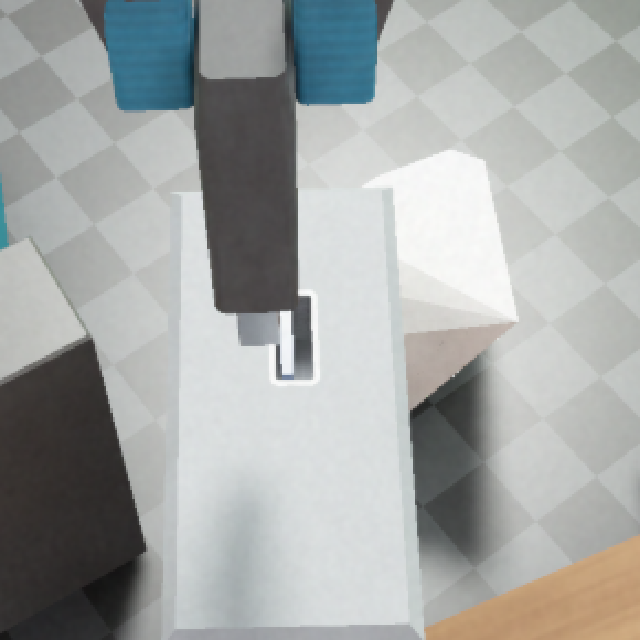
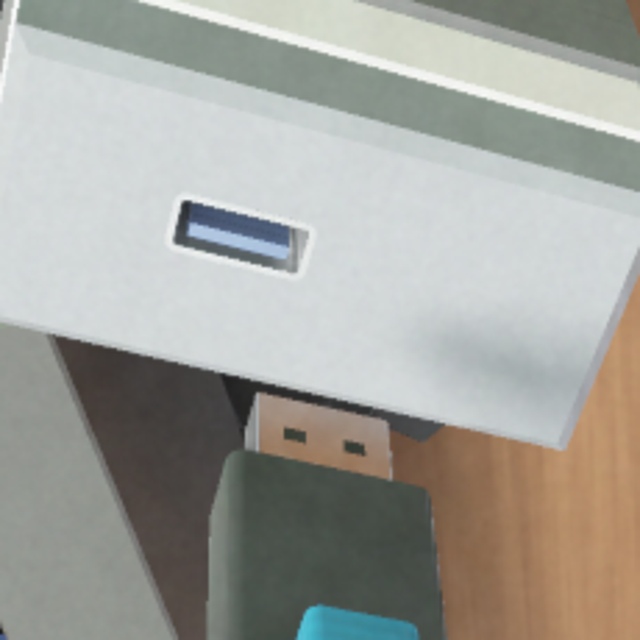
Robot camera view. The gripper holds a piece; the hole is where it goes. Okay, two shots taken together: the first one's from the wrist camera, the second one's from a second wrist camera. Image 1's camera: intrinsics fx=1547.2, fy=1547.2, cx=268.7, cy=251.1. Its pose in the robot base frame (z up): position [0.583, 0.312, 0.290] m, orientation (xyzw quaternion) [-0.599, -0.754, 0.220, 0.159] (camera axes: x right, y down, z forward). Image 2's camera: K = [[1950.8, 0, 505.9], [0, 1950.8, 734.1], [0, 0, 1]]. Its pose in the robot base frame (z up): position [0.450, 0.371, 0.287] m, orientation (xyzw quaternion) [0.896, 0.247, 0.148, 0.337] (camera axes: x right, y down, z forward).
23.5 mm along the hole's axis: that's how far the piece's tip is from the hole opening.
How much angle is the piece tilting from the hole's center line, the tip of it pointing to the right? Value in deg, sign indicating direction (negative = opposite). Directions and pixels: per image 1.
0
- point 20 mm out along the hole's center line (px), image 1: (291, 255)
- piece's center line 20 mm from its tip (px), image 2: (323, 563)
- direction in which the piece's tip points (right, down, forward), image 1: [0.02, 0.52, 0.85]
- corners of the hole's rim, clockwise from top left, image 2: (182, 198), (310, 230), (297, 275), (171, 243)
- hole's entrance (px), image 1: (293, 337)

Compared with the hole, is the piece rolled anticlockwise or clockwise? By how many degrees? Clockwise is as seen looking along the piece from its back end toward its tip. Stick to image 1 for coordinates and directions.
0°
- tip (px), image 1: (258, 299)
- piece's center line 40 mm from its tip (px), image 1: (245, 77)
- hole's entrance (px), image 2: (240, 237)
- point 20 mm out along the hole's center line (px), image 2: (240, 348)
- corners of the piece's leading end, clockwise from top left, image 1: (237, 254), (277, 252), (280, 346), (239, 347)
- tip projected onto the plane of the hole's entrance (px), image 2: (310, 291)
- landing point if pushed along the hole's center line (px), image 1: (264, 393)
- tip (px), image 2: (316, 425)

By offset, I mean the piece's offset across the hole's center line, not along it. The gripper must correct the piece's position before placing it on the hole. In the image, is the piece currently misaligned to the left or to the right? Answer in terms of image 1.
To the left

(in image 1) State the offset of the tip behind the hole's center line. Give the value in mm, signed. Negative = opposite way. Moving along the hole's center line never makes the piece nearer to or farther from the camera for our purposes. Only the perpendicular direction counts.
-7.7

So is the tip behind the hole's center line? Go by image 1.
no

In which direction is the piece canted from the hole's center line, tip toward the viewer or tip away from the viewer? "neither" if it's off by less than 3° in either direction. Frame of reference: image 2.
neither
